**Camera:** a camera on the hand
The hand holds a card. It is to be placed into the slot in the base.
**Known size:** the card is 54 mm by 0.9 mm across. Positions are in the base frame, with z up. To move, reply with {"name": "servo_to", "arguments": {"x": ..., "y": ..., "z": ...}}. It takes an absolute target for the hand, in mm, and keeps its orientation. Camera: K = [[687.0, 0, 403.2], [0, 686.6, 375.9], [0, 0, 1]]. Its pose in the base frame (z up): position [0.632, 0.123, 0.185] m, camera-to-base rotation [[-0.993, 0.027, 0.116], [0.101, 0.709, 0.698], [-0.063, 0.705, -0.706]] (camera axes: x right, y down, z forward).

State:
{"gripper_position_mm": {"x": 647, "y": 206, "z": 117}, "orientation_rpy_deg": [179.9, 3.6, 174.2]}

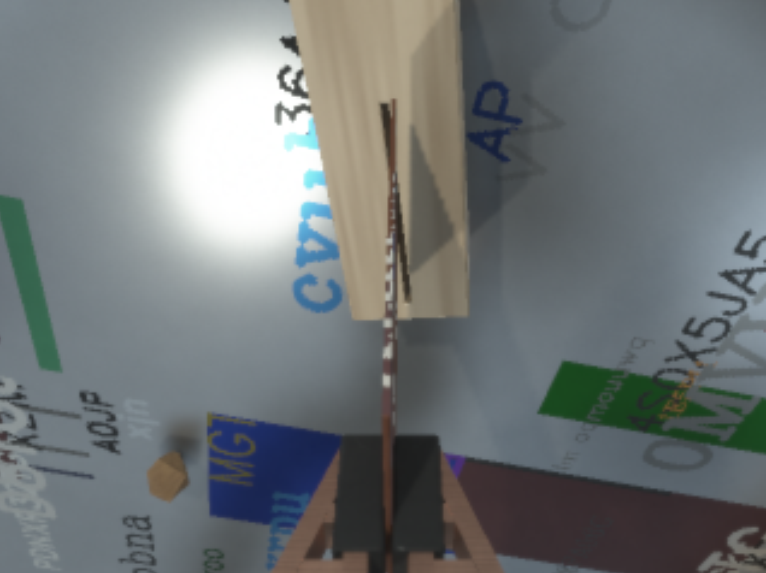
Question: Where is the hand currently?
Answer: {"x": 647, "y": 206, "z": 117}
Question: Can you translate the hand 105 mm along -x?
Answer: {"name": "servo_to", "arguments": {"x": 542, "y": 206, "z": 117}}
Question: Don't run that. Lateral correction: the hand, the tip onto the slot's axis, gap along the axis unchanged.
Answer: {"name": "servo_to", "arguments": {"x": 647, "y": 211, "z": 117}}
